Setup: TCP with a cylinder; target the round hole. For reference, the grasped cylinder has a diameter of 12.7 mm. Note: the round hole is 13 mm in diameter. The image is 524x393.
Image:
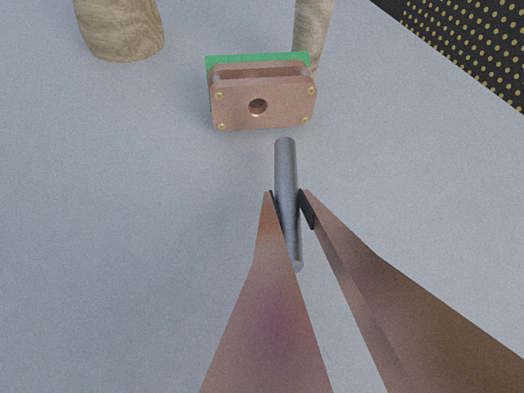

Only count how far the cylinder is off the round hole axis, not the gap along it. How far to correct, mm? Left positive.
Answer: 10.4 mm
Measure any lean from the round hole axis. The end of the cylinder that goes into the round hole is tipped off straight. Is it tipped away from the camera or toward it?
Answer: away
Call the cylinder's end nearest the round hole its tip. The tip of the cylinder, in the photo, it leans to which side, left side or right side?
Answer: right
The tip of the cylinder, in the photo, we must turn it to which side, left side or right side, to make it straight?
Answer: left
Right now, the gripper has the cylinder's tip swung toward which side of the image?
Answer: Right
